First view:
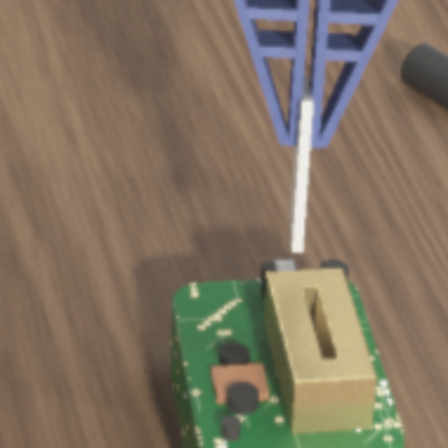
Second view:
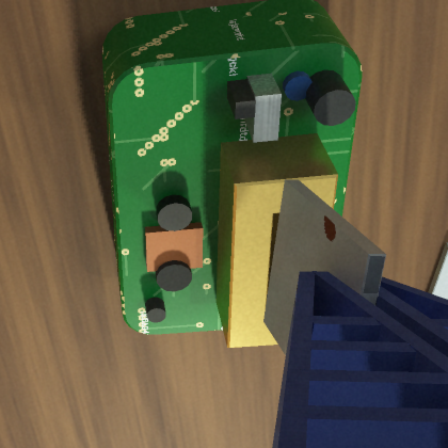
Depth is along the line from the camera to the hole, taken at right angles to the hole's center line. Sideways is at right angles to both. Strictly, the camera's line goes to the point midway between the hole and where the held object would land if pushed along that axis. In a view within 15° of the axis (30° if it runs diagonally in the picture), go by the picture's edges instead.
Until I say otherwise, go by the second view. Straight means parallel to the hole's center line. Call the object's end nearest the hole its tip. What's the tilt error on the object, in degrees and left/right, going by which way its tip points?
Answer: 9° left
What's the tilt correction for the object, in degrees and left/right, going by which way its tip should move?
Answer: 9° right
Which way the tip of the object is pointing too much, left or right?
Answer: It points too much to the left.
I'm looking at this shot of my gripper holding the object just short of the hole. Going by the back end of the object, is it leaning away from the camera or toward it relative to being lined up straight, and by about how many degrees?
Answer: Toward the camera, 15°
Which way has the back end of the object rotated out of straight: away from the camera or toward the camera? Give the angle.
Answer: Toward the camera, 15°
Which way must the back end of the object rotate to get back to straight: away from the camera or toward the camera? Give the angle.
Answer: Away from the camera, 15°
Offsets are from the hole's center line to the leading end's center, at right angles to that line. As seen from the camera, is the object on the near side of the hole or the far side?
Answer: near
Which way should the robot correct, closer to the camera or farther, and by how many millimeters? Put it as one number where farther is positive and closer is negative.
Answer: +15 mm
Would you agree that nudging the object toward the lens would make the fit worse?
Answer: Yes
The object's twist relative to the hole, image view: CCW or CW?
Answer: CW
